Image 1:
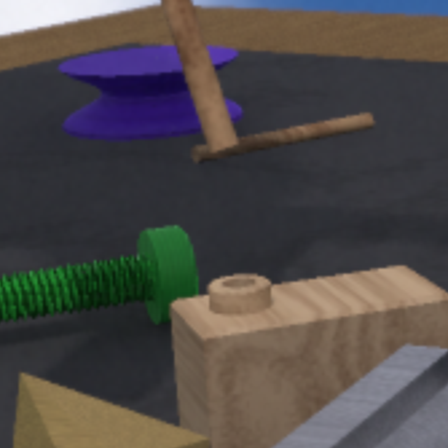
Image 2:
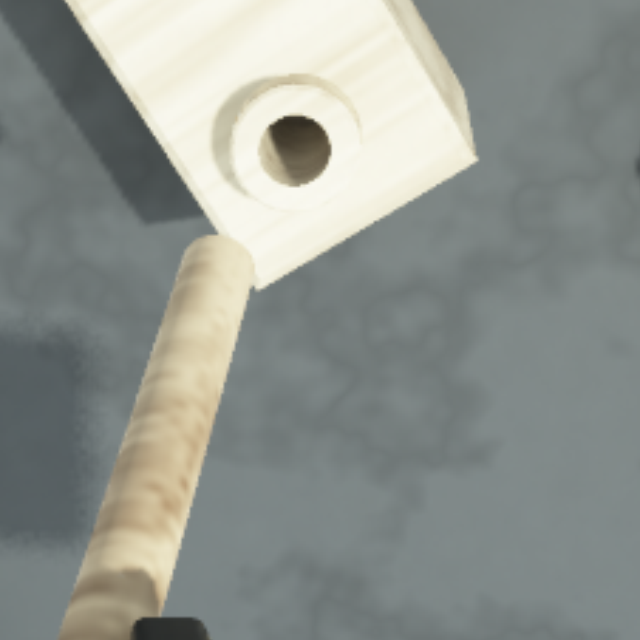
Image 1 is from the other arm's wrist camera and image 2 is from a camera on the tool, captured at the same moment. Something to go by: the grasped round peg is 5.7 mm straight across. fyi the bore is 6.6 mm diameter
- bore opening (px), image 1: (239, 282)
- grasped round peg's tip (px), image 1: (224, 148)
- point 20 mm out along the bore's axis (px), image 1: (231, 179)
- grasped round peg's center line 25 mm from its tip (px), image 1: (183, 21)
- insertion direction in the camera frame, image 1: [0.07, 0.98, 0.21]
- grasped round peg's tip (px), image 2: (218, 265)
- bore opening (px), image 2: (294, 151)
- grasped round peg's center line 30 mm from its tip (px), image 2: (139, 529)
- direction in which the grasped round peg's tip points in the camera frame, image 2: [0.24, -0.70, 0.68]
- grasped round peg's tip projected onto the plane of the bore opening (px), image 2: (243, 176)
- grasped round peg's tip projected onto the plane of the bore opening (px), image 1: (233, 275)
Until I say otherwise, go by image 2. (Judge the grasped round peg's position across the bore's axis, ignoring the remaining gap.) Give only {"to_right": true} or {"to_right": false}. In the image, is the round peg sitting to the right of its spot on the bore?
{"to_right": false}
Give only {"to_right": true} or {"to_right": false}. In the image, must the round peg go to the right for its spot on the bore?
{"to_right": true}
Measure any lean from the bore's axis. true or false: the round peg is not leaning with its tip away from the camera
true
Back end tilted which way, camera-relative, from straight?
Away from the camera.
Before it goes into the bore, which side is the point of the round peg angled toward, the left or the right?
It's angled toward the right.
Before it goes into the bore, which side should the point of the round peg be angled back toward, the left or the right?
It should be angled back toward the left.
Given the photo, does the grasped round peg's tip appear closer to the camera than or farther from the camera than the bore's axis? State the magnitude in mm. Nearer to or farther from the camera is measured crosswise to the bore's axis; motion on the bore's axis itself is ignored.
farther, 3.3 mm
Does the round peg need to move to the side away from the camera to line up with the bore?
No
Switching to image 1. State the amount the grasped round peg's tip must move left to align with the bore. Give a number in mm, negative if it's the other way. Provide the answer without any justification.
-0.9
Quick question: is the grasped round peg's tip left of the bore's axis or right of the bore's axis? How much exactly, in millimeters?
left, 0.9 mm
